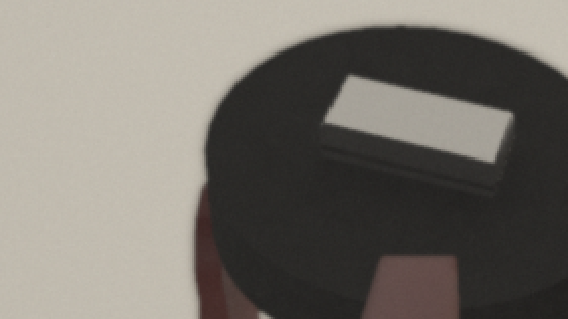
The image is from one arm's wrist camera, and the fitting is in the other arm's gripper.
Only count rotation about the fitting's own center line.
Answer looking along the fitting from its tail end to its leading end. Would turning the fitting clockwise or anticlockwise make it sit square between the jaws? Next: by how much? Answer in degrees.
clockwise, 16 degrees
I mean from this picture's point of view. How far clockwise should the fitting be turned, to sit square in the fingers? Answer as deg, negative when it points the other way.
-16
